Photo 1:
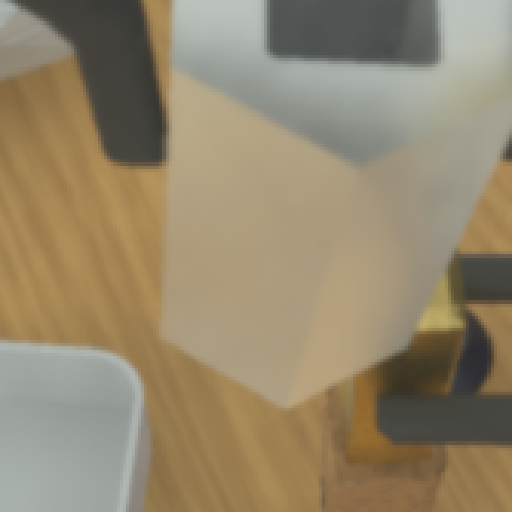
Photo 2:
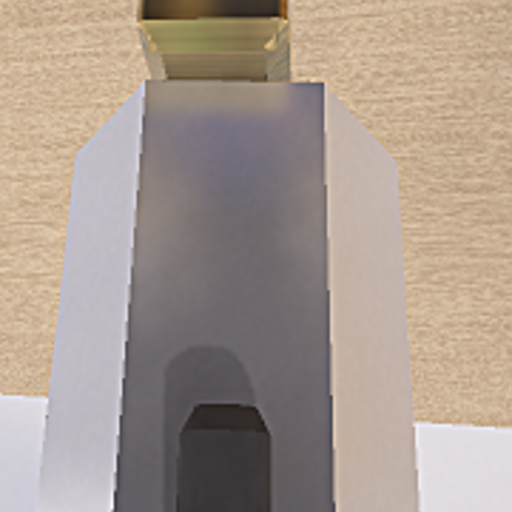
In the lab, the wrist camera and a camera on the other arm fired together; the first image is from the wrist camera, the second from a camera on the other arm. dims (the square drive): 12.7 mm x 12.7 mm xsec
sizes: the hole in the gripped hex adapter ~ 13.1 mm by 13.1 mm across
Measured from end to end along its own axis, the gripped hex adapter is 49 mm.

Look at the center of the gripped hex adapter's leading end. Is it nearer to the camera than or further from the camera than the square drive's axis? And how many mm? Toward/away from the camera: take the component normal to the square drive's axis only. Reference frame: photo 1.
Nearer, 2 mm
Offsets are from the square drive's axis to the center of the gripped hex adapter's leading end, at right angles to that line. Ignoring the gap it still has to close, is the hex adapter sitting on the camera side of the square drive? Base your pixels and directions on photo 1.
Yes
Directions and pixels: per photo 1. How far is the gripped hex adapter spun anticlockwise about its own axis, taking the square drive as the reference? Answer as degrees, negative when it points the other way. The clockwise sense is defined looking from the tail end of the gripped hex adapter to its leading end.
-3
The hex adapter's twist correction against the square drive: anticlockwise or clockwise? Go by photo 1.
The twist correction is anticlockwise.
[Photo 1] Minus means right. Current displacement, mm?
13 mm
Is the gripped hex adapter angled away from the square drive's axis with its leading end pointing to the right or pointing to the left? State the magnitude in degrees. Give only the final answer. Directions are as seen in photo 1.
Left, 7°
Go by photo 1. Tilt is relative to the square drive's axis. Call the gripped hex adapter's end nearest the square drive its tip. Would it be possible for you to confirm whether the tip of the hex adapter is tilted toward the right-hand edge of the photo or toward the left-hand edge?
It is tilted toward the left-hand edge.
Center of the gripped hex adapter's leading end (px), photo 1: (284, 279)
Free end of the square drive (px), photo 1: (406, 272)
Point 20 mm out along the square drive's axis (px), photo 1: (419, 181)
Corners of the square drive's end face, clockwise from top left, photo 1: (355, 233), (447, 227), (458, 311), (363, 318)
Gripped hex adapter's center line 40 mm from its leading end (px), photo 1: (334, 65)
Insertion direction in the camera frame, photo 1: [0.02, 0.40, 0.92]
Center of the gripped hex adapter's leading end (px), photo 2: (234, 155)
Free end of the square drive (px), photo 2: (216, 75)
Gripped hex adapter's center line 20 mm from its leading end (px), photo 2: (230, 357)
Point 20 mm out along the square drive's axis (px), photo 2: (210, 302)
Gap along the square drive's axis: 2 mm
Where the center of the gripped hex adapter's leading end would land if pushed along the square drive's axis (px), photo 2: (235, 138)
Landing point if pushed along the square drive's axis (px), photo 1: (285, 286)
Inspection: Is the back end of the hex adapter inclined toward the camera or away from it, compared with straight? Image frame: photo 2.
The back end is inclined 7° toward the camera.
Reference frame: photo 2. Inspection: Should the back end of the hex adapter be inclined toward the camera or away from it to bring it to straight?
The back end should be inclined 7° away from the camera.
